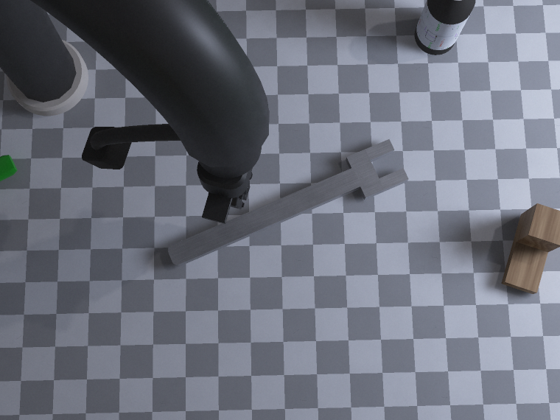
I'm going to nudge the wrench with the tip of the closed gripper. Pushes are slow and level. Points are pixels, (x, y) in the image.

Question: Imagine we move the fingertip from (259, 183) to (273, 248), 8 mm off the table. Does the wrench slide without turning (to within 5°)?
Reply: No
